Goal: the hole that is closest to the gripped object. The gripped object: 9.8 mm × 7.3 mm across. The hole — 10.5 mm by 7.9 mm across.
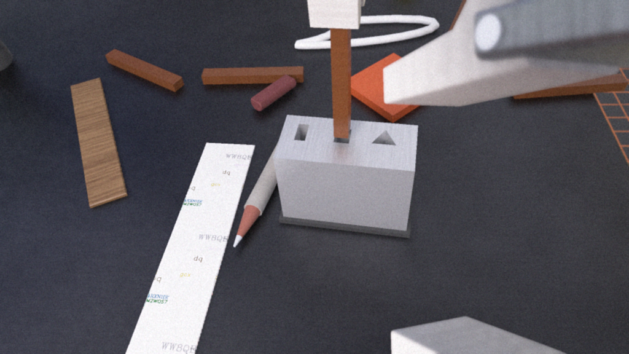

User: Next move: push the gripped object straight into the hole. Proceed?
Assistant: Yes. It's lined up and straight, so slide it straight in.
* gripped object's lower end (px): [342, 131]
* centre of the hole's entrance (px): [342, 135]
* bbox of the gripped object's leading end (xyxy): [333, 124, 350, 138]
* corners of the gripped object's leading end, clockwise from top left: [336, 124], [350, 125], [348, 138], [333, 137]
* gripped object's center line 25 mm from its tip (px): [341, 92]
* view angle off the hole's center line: 46 degrees
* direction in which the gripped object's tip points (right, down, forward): [0.05, 0.66, 0.75]
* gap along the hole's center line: 3.2 mm
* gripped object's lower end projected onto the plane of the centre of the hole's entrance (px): [342, 136]
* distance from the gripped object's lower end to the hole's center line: 0.3 mm
